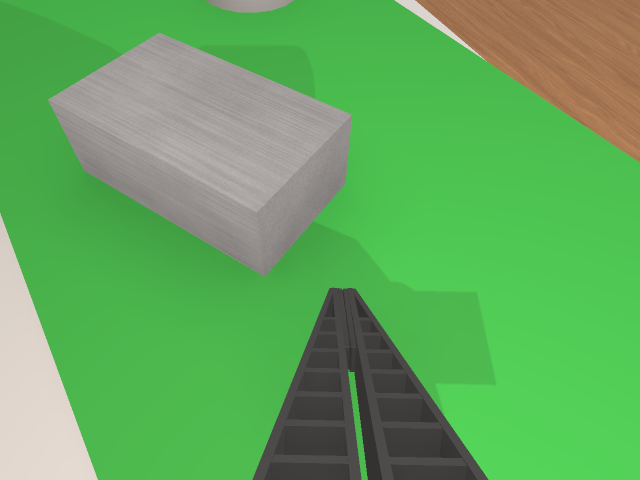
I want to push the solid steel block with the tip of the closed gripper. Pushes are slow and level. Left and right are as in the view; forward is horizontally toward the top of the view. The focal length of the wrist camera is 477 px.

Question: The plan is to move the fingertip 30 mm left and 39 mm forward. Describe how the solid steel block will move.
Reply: It slides along with almost no turn.
